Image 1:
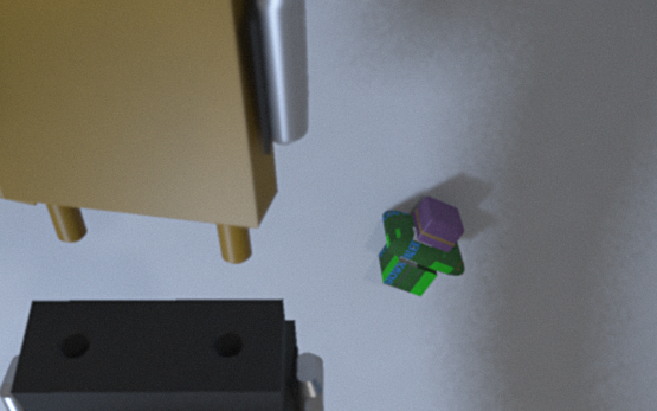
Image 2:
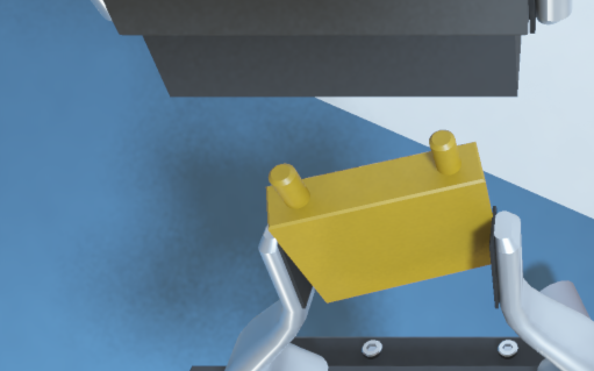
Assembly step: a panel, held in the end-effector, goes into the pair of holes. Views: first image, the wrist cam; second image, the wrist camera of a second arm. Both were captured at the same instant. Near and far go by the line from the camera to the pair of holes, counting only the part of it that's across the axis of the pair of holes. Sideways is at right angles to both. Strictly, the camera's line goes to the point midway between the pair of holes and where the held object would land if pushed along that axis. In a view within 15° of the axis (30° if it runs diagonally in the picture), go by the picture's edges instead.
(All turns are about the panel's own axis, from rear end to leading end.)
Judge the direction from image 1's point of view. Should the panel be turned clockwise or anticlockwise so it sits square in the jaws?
anticlockwise
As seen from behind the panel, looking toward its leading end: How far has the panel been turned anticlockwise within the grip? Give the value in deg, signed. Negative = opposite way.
-14
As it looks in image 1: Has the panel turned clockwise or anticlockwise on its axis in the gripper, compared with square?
clockwise
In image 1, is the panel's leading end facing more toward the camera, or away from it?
away
